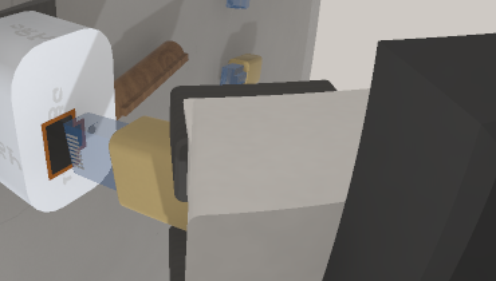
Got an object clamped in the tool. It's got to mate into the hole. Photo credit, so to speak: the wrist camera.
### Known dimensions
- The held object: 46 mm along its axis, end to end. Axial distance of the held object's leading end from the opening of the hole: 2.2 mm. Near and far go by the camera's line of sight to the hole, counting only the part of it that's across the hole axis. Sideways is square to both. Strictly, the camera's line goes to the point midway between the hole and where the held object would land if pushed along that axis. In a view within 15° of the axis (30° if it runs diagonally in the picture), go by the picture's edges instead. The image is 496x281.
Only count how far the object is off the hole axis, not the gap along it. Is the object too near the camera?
No
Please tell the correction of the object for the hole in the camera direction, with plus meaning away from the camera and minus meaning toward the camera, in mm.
-2 mm
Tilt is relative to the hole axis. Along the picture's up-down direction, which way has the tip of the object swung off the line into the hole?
Downward
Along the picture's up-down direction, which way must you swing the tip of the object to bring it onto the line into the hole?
Upward
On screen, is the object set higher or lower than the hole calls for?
higher
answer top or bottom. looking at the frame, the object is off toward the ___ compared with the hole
top
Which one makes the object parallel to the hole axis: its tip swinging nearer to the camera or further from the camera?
Nearer
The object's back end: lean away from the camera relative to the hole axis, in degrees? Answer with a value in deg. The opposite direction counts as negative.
-6
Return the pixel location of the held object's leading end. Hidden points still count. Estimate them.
(79, 142)
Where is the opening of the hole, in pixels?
(61, 144)
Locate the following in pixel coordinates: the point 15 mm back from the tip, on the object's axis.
(133, 160)
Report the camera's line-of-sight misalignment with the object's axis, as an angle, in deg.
44 deg
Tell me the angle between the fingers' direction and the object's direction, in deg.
51 deg
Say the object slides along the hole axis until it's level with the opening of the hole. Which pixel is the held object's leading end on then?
(72, 138)
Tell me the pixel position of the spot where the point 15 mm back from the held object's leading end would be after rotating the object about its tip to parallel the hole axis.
(134, 170)
